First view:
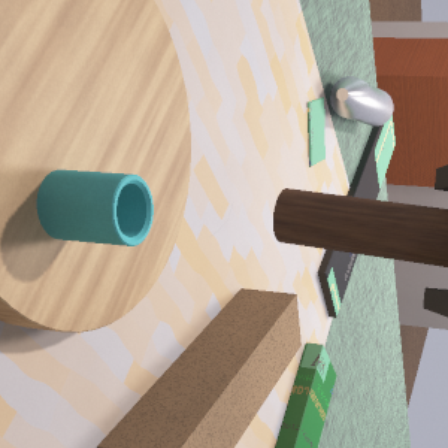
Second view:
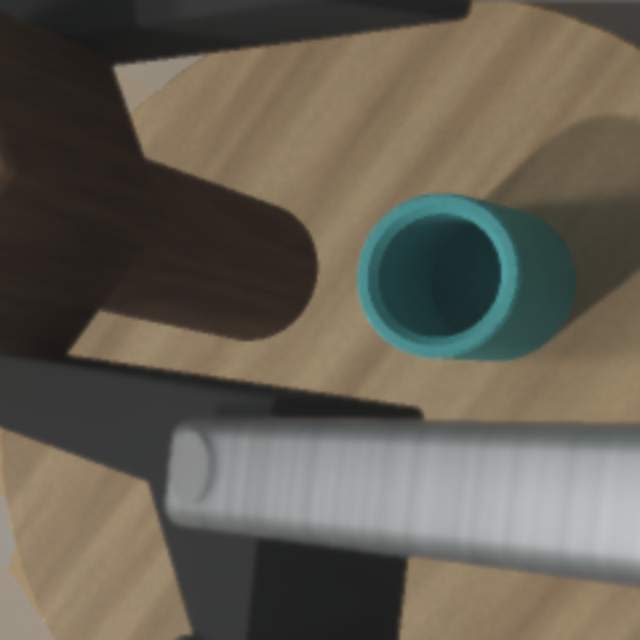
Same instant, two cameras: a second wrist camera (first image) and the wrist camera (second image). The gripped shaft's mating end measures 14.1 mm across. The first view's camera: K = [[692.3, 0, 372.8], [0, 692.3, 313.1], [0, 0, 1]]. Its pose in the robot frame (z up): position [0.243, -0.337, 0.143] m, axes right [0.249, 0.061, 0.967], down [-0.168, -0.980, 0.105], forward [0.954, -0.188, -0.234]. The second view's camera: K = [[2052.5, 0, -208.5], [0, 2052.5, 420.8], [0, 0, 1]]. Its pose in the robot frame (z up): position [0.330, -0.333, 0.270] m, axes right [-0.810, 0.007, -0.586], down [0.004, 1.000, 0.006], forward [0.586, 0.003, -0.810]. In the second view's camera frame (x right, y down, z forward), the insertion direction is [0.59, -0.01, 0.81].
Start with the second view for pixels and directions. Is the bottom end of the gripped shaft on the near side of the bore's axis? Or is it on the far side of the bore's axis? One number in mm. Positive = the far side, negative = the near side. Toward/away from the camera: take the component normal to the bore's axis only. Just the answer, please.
4.9

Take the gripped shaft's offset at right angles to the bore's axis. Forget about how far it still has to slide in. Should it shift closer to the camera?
Yes
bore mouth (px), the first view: (134, 210)

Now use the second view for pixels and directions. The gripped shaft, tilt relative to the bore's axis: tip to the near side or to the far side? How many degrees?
0.4° to the far side
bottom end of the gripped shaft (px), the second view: (250, 271)
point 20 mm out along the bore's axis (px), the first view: (203, 216)
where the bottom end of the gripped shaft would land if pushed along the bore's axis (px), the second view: (391, 289)
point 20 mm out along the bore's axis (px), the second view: (374, 265)
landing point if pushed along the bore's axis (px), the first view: (145, 204)
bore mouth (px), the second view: (436, 275)
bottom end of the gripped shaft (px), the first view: (284, 215)
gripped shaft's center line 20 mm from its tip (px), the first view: (357, 225)
